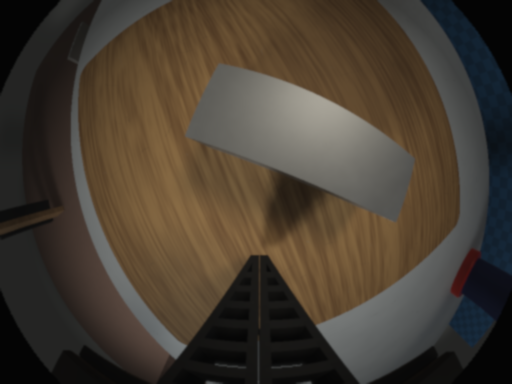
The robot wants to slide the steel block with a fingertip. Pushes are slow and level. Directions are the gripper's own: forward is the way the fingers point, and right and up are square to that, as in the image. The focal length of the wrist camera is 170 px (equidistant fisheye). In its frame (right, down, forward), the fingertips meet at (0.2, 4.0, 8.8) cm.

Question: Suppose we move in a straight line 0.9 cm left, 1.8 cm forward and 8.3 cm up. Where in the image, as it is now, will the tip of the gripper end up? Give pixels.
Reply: (241, 102)

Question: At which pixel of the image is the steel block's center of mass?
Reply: (311, 147)

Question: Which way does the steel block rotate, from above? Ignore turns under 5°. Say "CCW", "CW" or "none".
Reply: CW
